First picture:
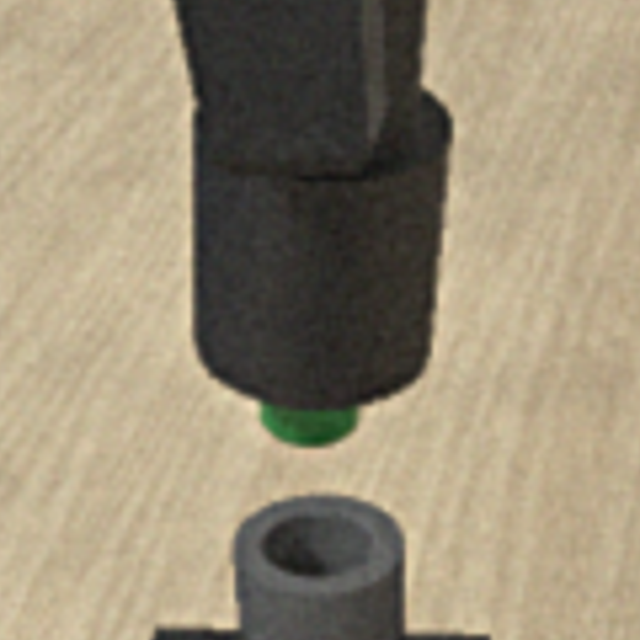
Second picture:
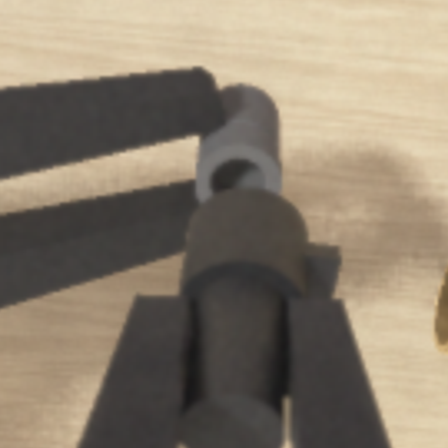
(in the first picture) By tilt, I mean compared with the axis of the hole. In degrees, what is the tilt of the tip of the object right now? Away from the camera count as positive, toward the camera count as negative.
+3°

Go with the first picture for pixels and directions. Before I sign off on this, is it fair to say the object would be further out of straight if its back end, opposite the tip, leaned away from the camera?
No

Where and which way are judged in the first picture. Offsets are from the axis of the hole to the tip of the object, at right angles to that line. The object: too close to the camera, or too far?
Too far

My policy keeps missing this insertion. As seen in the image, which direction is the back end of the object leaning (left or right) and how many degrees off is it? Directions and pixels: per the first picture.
Right, 4 degrees

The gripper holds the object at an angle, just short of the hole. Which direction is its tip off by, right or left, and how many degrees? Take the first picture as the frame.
Left, 4 degrees

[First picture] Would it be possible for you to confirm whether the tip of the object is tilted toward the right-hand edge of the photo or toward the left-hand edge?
It is tilted toward the left-hand edge.
